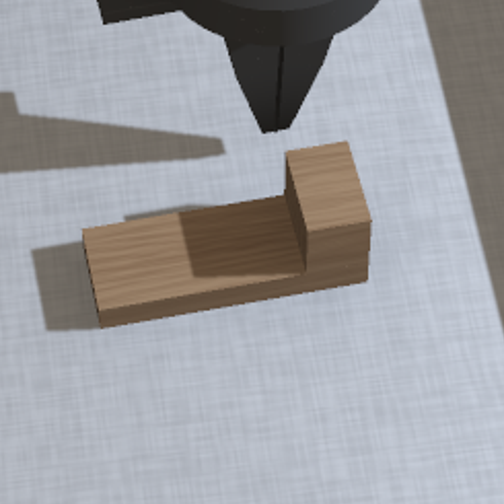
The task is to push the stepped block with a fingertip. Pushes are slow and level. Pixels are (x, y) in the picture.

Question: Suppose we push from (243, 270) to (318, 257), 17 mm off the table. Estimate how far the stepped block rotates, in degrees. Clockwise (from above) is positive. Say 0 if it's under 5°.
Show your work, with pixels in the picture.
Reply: In the picture, it goes mostly right.
The center of mass is at (258, 239). Projected to the push's height, it's at (258, 232).
The push's line passes below the center of mass.
Pushing right, below the center of mass, turns it counterclockwise.
Answer: -8
